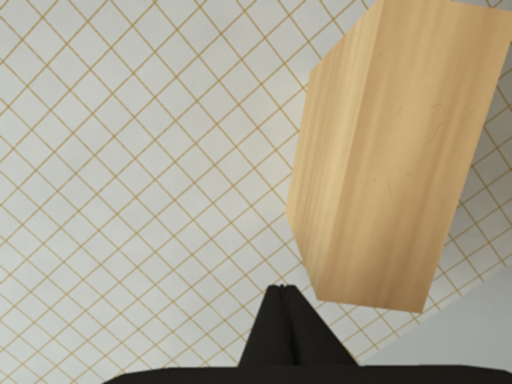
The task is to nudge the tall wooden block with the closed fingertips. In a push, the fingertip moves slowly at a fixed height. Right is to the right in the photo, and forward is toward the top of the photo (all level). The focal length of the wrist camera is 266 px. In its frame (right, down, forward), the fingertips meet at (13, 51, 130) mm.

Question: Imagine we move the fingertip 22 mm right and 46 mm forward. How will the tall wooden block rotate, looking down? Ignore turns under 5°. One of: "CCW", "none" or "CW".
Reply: CCW

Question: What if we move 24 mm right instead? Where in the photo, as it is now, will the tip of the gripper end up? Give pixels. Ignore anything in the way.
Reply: (331, 295)

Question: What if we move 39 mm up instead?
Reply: (292, 363)
